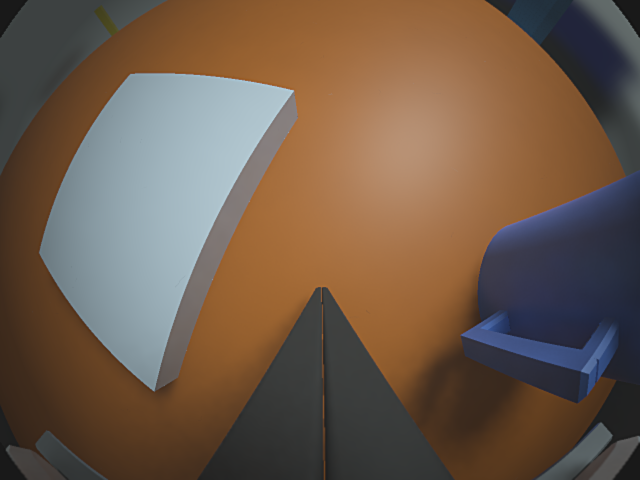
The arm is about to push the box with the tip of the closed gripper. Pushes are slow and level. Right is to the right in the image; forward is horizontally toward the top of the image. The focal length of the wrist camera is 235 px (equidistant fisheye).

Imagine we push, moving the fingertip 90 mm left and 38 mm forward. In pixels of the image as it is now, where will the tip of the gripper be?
[165, 216]

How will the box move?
It slides along with almost no turn.
